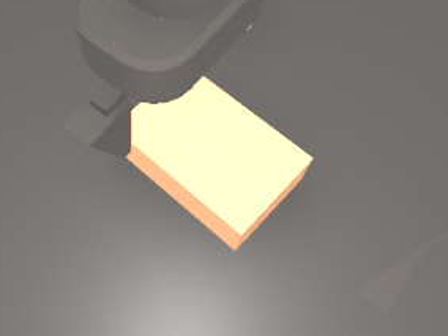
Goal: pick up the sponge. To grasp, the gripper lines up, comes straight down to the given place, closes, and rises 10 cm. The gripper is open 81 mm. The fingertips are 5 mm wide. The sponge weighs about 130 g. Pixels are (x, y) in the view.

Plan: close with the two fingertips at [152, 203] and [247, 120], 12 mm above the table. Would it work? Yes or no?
Yes
